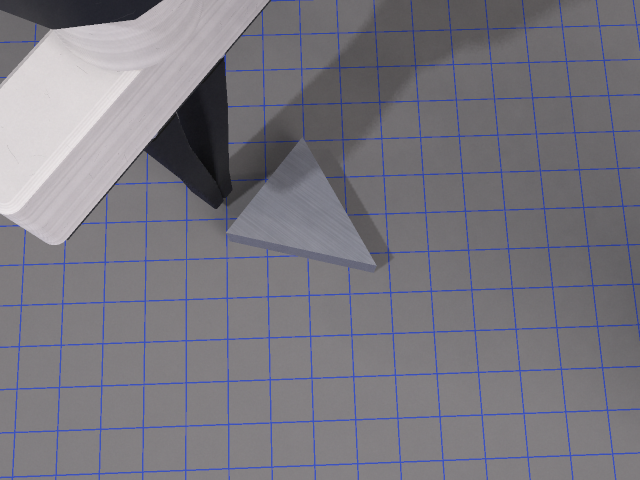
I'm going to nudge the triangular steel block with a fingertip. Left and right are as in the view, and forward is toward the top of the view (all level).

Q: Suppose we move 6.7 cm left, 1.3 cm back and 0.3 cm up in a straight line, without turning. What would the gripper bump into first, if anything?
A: Nothing
